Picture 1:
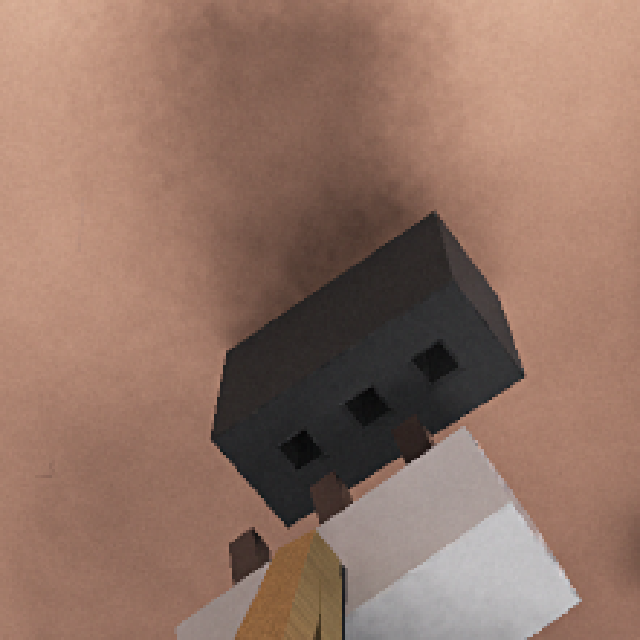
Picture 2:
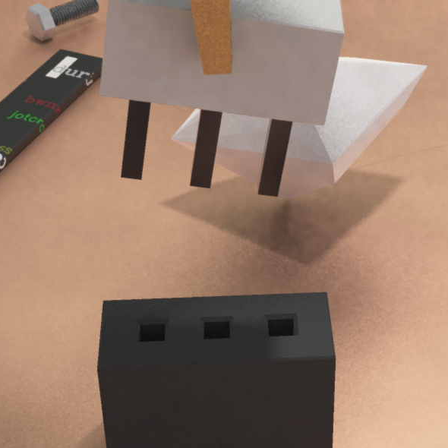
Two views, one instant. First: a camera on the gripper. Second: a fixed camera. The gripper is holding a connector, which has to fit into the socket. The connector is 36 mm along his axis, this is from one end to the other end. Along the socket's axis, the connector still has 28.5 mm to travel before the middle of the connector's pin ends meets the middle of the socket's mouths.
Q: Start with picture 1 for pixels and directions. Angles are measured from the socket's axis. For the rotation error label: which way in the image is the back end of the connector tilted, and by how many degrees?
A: Right, 8°
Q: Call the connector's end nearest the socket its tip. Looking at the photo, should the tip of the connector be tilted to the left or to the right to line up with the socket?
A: To the right.
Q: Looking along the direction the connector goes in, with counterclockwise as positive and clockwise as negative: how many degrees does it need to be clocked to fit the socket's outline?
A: 2°
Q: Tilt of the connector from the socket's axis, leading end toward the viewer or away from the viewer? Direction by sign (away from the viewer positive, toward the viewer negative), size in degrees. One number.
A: +5
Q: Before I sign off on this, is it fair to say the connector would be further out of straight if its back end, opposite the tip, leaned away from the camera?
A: No
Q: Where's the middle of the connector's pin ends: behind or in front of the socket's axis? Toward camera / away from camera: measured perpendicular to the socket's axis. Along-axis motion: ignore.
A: in front
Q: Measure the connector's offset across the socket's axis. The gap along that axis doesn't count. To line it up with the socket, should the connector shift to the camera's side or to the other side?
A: the other side
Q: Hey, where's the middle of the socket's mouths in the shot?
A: (367, 409)
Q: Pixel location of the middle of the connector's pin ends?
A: (329, 489)
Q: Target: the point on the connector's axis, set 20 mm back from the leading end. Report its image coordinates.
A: (355, 575)
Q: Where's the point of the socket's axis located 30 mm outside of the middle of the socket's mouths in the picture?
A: (375, 527)
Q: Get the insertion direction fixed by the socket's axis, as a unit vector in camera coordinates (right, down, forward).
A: [-0.02, -0.33, 0.94]
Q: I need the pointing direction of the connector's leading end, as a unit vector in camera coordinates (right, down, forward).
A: [-0.15, -0.24, 0.96]
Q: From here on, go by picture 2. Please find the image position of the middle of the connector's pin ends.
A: (200, 181)
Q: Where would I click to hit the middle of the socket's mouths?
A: (216, 327)
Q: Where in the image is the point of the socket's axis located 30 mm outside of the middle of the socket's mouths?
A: (211, 196)
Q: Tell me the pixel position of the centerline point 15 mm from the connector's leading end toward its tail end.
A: (211, 109)
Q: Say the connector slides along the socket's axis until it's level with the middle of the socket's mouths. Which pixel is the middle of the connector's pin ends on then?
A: (205, 304)
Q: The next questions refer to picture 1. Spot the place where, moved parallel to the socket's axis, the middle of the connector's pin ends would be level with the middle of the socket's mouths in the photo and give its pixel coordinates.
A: (329, 382)
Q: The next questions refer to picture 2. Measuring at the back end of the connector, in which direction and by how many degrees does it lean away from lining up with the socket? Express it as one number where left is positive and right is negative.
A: -9°
